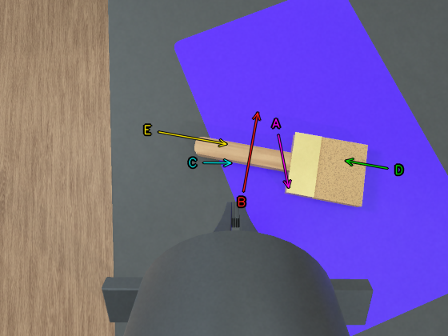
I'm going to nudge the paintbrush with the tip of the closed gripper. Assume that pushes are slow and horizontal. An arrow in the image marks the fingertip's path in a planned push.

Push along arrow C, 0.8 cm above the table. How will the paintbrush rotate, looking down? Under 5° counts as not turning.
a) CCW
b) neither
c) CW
b
